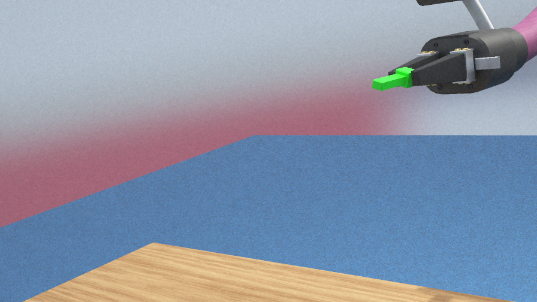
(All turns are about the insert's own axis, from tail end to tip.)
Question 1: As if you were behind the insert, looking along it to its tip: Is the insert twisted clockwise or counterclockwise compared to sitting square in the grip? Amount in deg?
Counterclockwise, 18°

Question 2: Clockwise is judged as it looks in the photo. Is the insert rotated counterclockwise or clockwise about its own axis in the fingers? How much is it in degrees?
Clockwise, 18°

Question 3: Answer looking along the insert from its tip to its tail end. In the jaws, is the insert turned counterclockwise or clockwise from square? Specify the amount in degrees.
Clockwise, 18°

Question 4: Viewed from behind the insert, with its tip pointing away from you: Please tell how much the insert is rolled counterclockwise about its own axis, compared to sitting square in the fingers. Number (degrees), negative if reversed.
18
